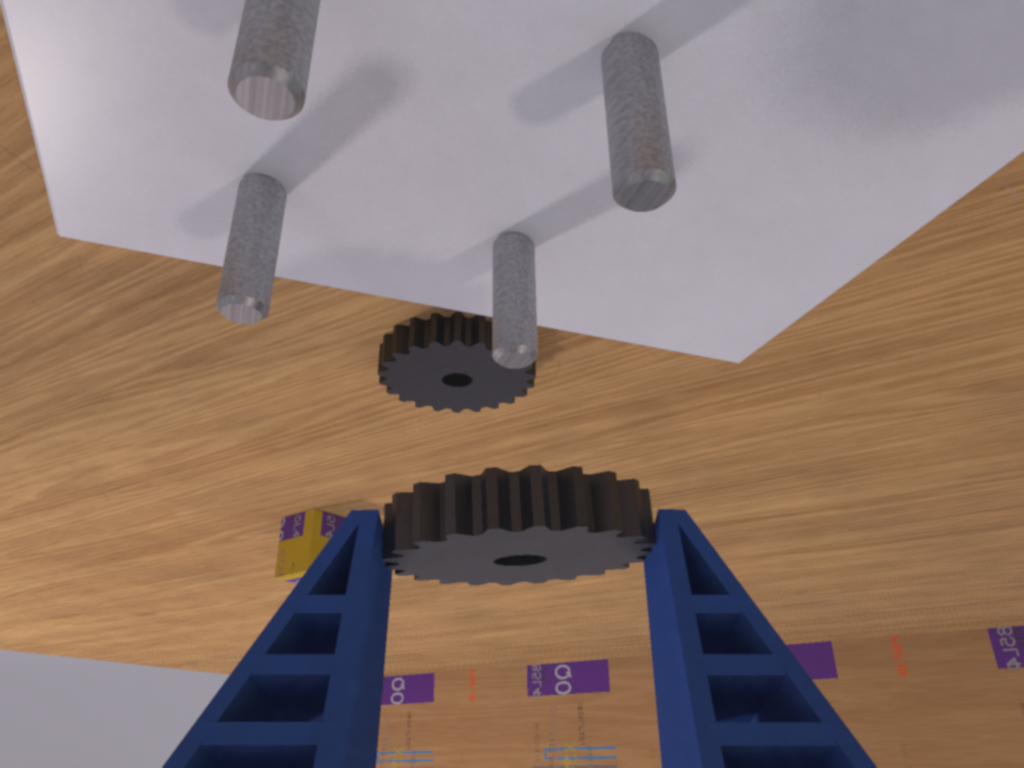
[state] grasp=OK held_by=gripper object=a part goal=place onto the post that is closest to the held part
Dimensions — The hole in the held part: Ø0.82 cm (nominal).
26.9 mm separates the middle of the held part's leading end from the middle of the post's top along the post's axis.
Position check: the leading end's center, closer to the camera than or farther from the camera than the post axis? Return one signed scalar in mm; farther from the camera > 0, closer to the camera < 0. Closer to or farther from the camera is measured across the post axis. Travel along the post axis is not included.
-1
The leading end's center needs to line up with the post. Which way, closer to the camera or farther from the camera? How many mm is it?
farther, 1 mm
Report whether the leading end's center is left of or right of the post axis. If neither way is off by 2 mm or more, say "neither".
neither
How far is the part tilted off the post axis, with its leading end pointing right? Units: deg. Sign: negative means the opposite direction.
-2
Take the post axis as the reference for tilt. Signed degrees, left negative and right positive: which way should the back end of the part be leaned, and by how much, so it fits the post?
-2°
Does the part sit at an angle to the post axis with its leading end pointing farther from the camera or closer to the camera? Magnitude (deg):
closer, 2 deg
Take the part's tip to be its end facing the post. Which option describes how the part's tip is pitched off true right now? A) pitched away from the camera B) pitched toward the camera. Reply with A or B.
B
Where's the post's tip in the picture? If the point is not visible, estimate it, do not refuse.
(515, 360)
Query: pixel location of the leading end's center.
(517, 507)
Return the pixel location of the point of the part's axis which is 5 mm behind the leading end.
(519, 539)
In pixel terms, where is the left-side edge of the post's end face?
(498, 360)
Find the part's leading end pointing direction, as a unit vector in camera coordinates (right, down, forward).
[-0.05, -0.91, 0.42]
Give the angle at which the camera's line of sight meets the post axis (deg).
62 deg
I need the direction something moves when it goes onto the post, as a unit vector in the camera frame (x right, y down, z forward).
[-0.01, -0.89, 0.45]
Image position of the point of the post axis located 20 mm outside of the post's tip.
(516, 469)
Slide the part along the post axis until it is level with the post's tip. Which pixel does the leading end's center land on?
(515, 356)
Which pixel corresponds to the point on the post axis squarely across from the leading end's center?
(517, 510)
